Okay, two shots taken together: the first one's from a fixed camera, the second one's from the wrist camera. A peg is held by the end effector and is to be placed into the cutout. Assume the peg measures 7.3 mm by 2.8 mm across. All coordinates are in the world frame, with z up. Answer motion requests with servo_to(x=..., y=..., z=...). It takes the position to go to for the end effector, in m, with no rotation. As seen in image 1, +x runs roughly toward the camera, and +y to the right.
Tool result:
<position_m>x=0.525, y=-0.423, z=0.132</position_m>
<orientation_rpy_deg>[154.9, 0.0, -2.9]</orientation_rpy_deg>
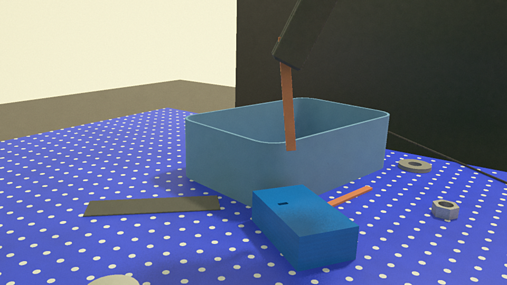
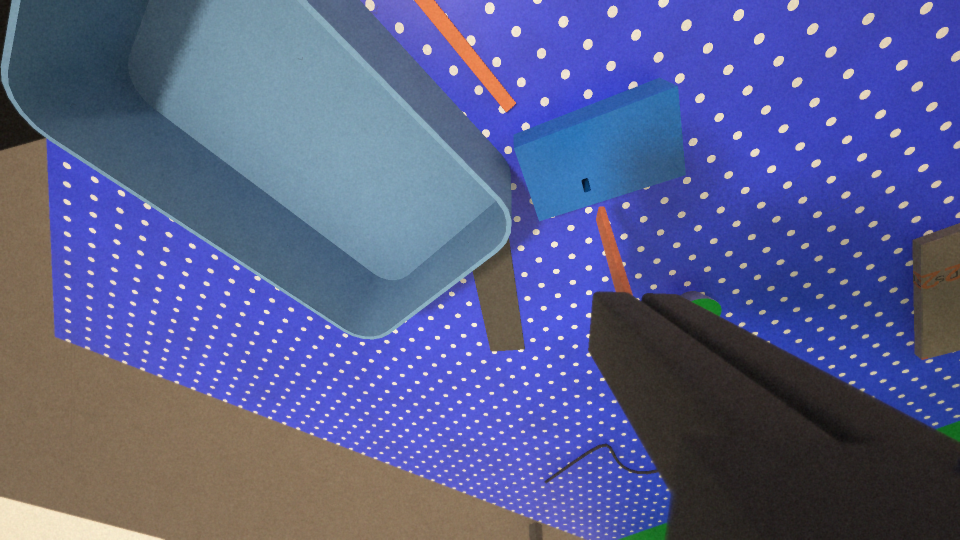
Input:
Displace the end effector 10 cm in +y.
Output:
servo_to(x=0.525, y=-0.323, z=0.132)
